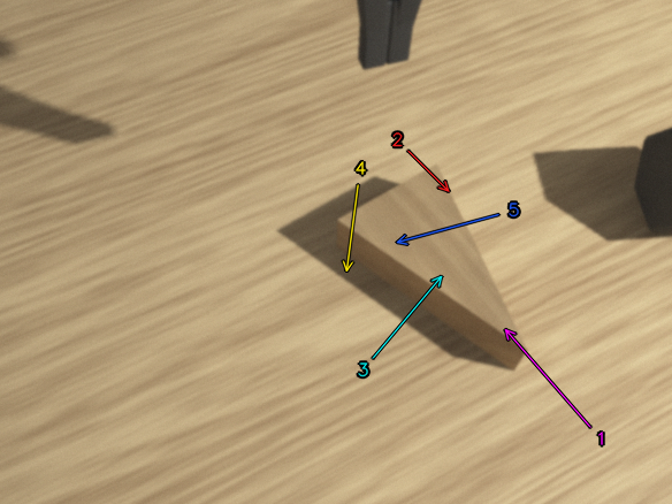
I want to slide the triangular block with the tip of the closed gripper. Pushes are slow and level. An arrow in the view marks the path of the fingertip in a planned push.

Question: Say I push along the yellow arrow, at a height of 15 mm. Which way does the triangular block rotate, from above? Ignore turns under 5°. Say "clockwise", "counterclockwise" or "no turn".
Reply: counterclockwise
